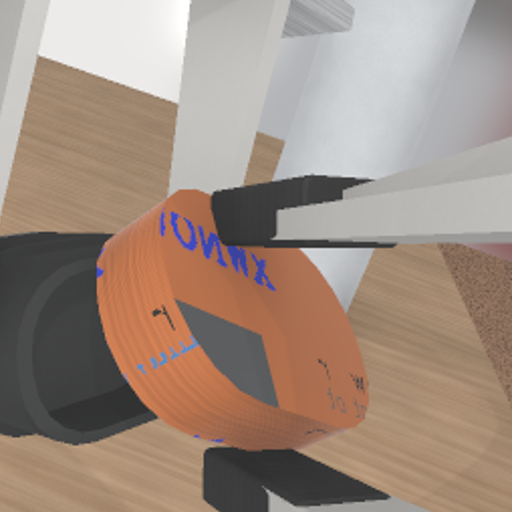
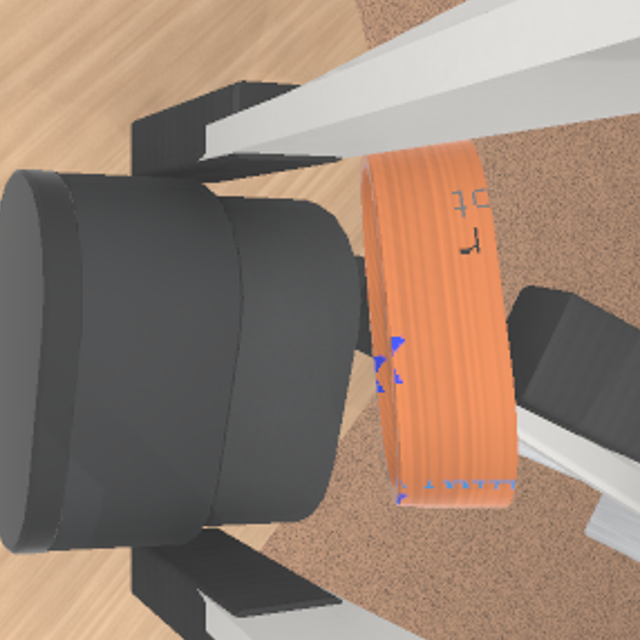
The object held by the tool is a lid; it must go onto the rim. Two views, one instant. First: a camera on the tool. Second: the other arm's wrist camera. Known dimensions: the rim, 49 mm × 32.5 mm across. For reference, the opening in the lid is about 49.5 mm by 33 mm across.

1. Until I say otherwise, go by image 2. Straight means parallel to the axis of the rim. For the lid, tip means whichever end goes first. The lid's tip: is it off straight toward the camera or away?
Away, by 31°.

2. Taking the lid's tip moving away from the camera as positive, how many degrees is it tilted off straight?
31°

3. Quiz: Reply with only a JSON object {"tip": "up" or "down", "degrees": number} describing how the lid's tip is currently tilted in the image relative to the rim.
{"tip": "down", "degrees": 3}

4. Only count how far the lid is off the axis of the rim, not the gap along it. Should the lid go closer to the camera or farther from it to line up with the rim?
Farther

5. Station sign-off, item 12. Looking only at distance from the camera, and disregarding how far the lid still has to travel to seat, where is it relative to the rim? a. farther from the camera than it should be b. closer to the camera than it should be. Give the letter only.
b

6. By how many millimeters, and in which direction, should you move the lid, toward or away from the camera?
1.9 mm away from the camera

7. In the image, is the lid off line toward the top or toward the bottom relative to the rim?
Toward the top

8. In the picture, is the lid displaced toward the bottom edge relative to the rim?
No

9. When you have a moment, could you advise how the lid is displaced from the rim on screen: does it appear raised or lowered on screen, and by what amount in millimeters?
Raised, 5.4 mm
